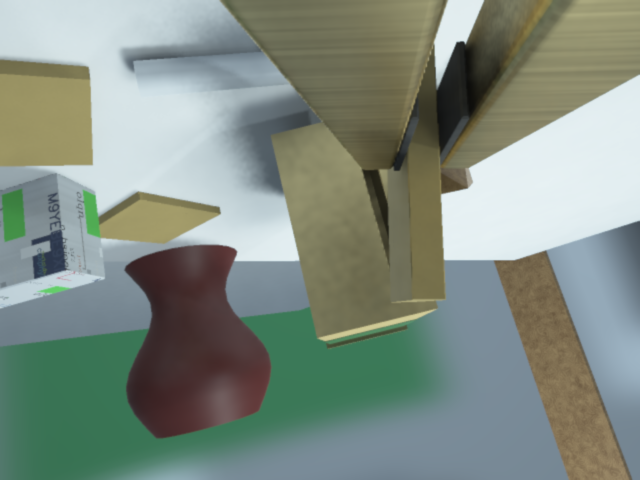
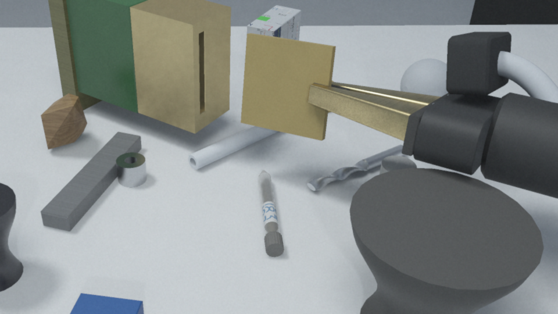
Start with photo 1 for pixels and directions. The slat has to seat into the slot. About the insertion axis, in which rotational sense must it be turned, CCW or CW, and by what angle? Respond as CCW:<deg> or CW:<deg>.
CCW:14
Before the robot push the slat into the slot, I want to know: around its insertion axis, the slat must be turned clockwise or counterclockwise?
Counterclockwise
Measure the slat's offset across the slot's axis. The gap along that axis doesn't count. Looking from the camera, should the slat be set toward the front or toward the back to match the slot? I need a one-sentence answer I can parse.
It should be set toward the back.
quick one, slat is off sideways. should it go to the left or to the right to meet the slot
to the left
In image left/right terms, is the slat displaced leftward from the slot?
No
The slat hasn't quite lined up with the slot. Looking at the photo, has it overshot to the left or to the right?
It has overshot to the right.
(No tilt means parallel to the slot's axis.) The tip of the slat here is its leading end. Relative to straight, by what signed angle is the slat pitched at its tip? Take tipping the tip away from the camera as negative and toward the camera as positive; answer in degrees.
-6°
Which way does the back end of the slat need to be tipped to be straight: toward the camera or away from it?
The back end needs to be tipped away from the camera.
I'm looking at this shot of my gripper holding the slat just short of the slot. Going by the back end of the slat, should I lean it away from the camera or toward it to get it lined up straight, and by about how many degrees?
Away from the camera, 6°
